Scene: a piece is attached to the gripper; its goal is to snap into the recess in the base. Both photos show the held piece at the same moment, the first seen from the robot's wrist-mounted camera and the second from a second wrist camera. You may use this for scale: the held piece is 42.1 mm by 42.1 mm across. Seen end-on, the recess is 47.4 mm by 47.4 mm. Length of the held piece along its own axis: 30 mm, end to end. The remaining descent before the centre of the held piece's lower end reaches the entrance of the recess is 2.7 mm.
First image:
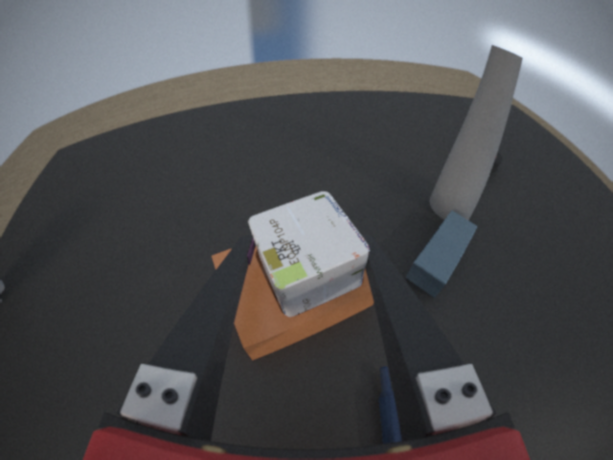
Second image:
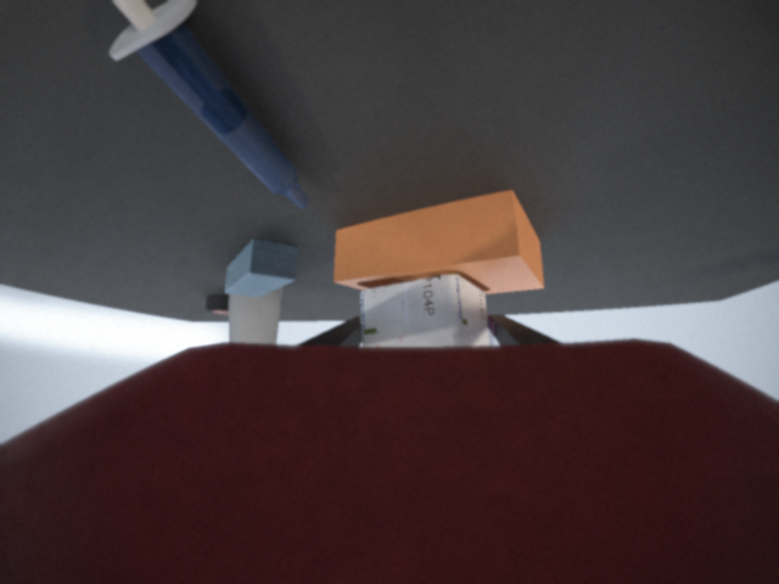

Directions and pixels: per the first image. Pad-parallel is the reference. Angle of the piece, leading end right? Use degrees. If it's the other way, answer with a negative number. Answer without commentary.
3.4
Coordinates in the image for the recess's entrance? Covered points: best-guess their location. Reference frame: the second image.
x=427, y=287
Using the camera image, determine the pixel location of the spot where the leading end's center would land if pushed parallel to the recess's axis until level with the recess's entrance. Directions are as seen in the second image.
x=425, y=285
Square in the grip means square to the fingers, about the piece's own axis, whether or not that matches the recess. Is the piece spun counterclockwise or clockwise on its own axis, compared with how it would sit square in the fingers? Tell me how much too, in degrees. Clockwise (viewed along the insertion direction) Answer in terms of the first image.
Counterclockwise, 24.2°
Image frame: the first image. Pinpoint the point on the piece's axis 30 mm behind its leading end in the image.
x=305, y=233
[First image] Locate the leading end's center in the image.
x=308, y=269
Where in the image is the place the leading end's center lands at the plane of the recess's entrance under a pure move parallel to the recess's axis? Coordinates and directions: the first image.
x=308, y=272
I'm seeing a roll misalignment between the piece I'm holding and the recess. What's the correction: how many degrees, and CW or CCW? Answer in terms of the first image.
2.0° CCW
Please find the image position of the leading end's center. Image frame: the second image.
x=425, y=291
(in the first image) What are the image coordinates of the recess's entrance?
x=307, y=265
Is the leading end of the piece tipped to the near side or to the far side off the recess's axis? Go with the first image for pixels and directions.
Far side
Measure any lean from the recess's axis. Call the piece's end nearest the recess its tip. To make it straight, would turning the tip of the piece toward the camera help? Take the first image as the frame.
Yes
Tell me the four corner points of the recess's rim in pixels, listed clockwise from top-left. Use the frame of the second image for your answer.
x=350, y=283, x=457, y=268, x=493, y=290, x=407, y=299
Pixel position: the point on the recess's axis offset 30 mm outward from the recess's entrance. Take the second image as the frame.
x=427, y=355
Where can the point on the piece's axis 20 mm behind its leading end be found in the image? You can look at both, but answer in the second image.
x=429, y=338
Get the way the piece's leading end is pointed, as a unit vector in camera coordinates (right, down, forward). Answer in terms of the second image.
[-0.05, -0.97, 0.22]
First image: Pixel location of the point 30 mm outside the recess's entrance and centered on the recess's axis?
x=308, y=228
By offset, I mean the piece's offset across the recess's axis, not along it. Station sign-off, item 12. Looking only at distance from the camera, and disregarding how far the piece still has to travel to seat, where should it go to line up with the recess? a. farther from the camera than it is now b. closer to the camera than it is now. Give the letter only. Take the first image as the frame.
a
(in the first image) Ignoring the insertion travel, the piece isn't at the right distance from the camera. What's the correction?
Move it farther from the camera.
